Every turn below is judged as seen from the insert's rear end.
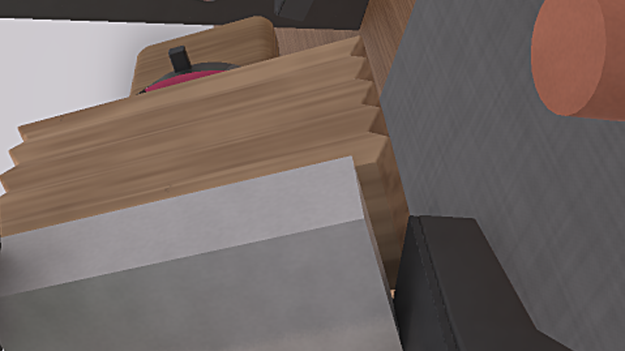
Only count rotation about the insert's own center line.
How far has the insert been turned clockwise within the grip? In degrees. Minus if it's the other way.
-20
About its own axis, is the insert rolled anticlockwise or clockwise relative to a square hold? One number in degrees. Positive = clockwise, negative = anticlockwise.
-20
